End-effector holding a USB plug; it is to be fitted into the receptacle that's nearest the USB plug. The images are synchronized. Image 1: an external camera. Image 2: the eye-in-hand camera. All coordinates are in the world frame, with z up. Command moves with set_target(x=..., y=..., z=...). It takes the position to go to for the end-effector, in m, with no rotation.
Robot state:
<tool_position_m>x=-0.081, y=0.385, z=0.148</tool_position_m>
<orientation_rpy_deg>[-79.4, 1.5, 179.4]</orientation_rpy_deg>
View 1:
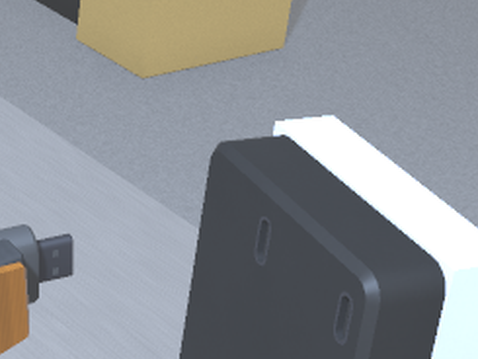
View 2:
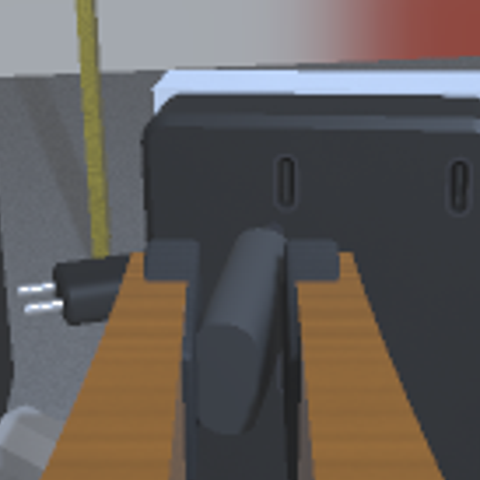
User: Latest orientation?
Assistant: [-79.4, 1.5, 179.4]

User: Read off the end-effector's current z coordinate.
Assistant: 0.148
